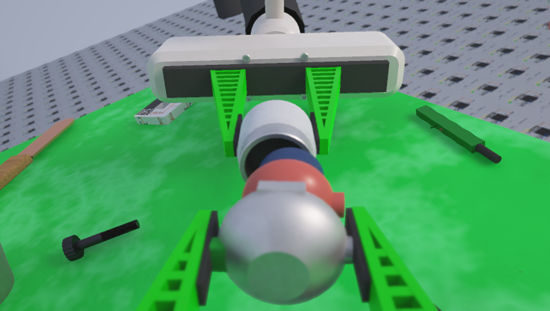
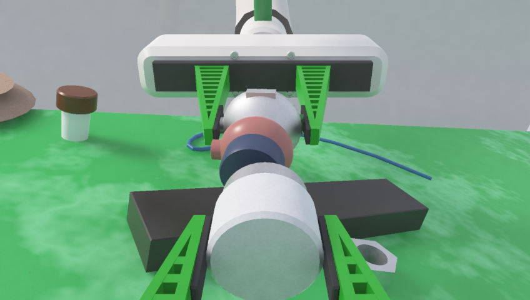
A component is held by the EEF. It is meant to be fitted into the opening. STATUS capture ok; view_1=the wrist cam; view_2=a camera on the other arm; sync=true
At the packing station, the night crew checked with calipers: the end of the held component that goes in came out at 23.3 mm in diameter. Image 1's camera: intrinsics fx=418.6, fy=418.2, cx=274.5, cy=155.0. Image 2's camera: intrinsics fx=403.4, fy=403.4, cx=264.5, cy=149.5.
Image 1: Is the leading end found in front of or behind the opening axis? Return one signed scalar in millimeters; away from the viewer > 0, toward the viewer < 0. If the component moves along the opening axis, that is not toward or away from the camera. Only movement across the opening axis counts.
-2.4
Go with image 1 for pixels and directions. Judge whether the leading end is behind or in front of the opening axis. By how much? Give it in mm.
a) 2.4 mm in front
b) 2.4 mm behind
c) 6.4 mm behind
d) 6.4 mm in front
a
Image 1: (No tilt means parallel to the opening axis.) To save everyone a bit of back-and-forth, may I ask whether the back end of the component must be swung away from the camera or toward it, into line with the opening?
Away
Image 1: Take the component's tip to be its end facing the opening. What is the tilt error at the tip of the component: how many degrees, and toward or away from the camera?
3° away from the camera
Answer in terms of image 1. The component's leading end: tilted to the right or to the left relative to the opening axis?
right
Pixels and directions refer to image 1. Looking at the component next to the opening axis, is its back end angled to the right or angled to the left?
left
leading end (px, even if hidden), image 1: x=291, y=176
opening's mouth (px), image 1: x=276, y=167
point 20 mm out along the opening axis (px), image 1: x=277, y=196
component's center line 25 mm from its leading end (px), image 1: x=286, y=216
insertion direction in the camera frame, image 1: [0.00, -0.48, 0.88]
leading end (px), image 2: x=250, y=176
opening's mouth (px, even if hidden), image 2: x=265, y=199
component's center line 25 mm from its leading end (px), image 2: x=258, y=142
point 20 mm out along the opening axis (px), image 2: x=265, y=169
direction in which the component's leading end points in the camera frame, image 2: [-0.09, 0.49, -0.87]
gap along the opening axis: 11.0 mm
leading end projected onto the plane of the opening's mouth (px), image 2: x=249, y=193
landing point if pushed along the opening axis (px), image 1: x=290, y=160
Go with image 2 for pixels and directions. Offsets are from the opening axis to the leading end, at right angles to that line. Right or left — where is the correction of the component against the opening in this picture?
Right
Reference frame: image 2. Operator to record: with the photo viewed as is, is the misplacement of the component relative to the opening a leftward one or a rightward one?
Leftward
